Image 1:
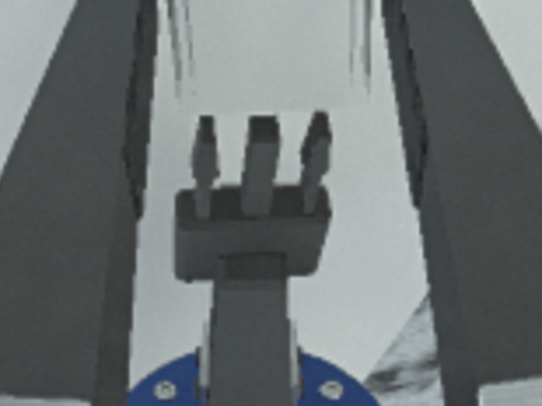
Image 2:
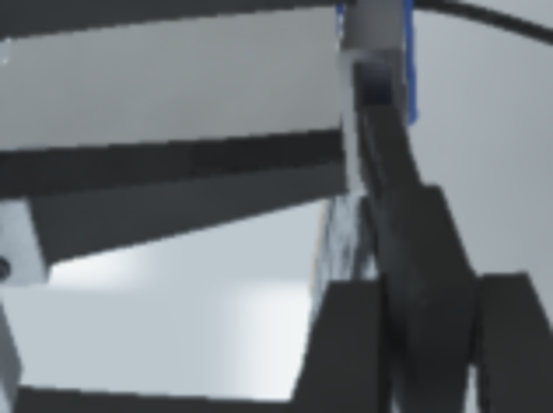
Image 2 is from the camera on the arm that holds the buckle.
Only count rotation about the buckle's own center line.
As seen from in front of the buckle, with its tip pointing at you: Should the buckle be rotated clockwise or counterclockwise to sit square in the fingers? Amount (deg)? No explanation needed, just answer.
clockwise, 6°

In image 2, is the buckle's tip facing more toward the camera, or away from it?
away
